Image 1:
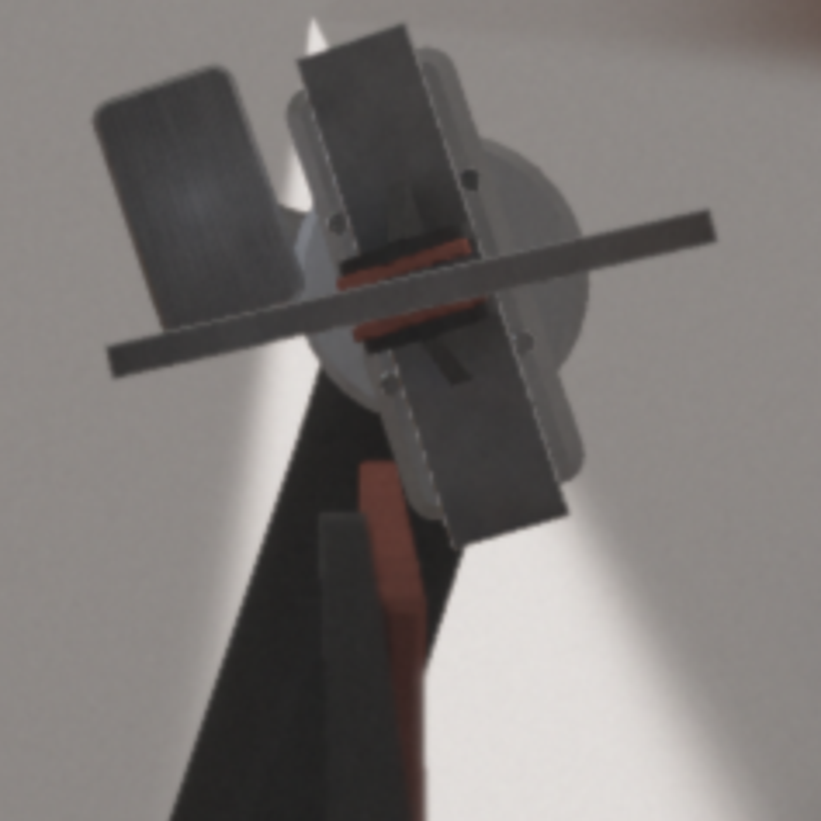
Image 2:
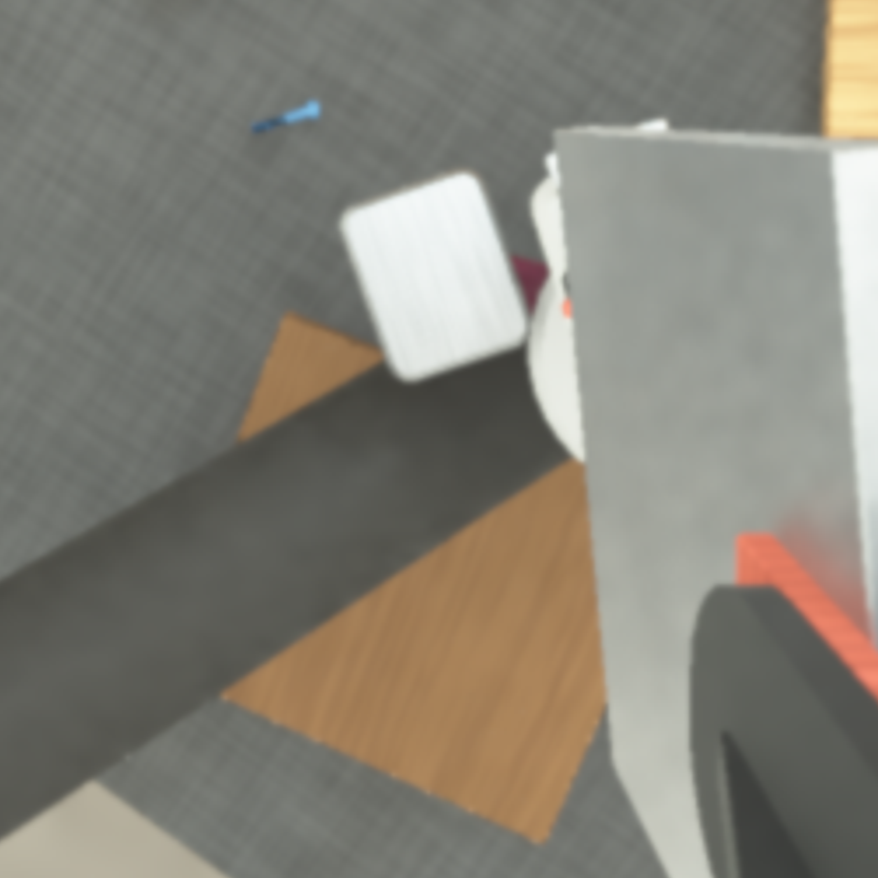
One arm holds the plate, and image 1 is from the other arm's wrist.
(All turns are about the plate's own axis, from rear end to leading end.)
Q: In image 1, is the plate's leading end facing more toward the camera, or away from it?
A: toward

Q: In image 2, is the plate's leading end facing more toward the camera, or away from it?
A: away

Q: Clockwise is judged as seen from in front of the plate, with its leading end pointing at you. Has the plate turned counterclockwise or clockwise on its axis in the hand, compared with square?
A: clockwise

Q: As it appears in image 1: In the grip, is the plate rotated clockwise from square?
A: yes
